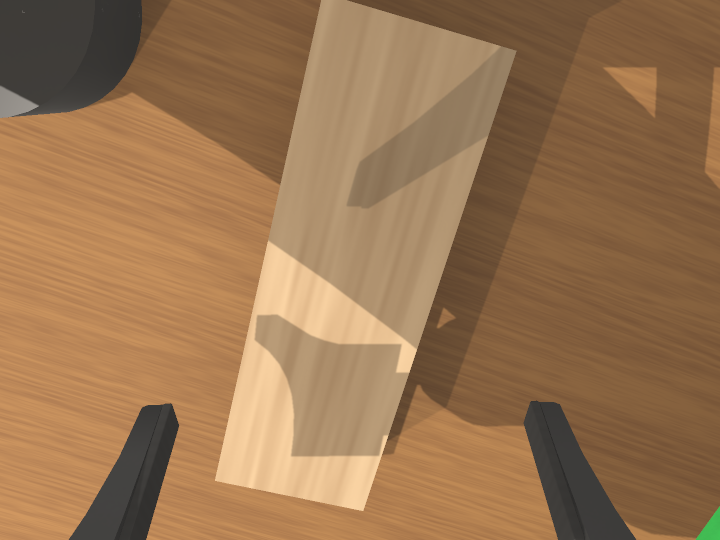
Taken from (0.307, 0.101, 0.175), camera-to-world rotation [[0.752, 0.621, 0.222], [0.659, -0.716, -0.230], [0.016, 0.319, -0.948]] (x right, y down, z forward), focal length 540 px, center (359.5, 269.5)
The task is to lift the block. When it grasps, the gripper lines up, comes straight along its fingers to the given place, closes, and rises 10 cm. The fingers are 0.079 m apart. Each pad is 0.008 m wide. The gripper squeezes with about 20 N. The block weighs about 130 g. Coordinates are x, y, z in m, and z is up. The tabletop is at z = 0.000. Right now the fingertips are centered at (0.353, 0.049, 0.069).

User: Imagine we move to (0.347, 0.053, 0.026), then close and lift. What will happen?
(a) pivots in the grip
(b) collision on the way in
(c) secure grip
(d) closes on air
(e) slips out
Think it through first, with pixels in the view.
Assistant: Open fingertips: (214, 311) and (479, 309)
Their height above the table: 0.026 m
Way in: clear.
The fingers overlap it by 0.005 m from their tips.
Width at the pads: 0.053 m
Once gripped, the pads press on it about 15° from head-on.
Weight: about 130 g
Center of mass: (346, 277)
The pads can hold that.
Answer: c

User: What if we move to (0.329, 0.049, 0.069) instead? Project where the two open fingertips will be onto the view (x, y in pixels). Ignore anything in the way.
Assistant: (85, 351) and (451, 349)

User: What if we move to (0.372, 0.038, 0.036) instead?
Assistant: (245, 409) and (511, 407)
